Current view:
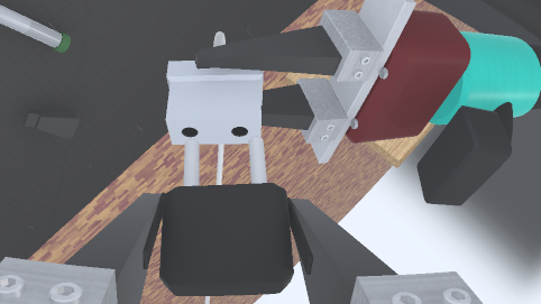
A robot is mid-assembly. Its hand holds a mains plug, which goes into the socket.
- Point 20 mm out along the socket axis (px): (212, 177)
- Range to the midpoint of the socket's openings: 16.0 cm
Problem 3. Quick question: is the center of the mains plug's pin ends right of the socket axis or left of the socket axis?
Right
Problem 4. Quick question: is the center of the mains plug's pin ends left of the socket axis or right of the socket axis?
Right
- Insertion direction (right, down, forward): [0.07, -0.83, 0.56]
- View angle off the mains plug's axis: 55°
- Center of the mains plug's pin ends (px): (223, 141)
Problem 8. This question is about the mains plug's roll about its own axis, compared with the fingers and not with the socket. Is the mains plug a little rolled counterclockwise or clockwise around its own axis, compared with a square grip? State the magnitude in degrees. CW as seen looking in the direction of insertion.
Counterclockwise, 5°
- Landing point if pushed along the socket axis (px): (224, 85)
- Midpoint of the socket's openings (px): (214, 132)
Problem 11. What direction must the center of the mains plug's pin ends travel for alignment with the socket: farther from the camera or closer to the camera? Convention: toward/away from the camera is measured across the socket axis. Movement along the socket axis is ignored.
Farther
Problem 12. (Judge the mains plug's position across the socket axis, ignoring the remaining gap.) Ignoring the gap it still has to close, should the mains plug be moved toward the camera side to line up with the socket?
No
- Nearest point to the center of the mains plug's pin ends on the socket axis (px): (212, 183)
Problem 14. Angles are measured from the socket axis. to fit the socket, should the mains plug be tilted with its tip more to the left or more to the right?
right
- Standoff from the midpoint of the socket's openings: 22.4 mm
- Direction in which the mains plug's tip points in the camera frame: [0.03, -0.83, 0.56]
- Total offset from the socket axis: 26.5 mm
